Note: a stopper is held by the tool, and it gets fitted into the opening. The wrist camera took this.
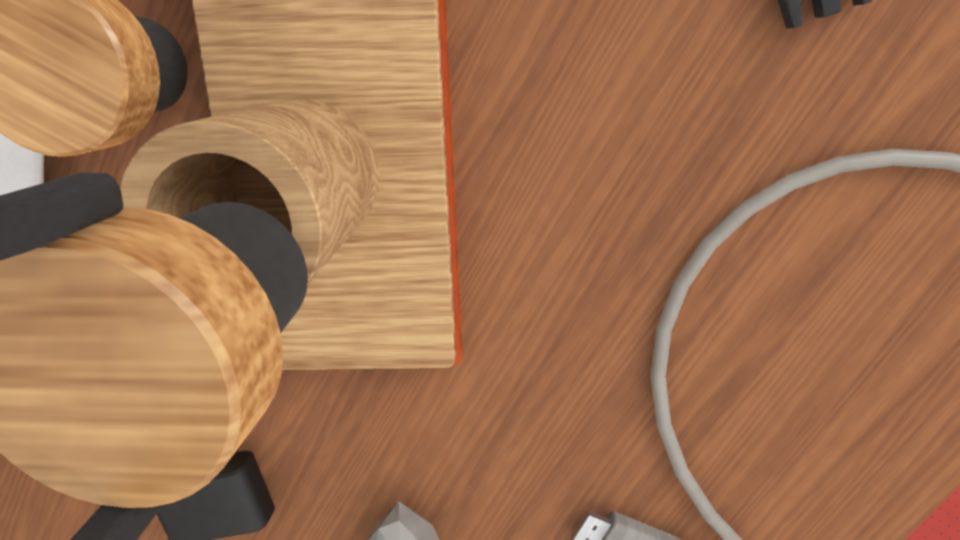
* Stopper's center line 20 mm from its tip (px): (184, 313)
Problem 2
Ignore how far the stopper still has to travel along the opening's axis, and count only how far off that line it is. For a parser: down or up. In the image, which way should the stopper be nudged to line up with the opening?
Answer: up
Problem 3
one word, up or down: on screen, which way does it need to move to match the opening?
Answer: up
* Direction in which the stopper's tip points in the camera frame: [0.10, -0.35, 0.93]
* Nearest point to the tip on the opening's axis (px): (202, 236)
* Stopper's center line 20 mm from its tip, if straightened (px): (191, 310)
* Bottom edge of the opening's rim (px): (228, 295)
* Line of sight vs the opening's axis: 29°
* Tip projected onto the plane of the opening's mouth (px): (254, 258)
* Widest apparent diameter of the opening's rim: 154 px
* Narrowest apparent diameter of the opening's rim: 133 px
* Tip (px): (240, 270)
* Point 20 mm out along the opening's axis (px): (168, 257)
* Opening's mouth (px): (219, 226)
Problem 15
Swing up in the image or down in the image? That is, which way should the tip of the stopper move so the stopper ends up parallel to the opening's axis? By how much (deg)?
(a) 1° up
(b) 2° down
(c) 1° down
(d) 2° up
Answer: b
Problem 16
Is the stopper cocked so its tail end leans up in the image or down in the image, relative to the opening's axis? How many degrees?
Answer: 2° down
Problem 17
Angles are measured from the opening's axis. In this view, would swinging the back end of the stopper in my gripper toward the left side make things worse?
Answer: Yes
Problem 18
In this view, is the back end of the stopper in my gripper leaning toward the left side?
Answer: Yes
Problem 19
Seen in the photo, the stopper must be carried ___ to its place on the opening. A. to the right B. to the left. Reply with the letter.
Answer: B
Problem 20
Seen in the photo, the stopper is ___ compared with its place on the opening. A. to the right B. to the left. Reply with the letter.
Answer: A
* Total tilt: 4°
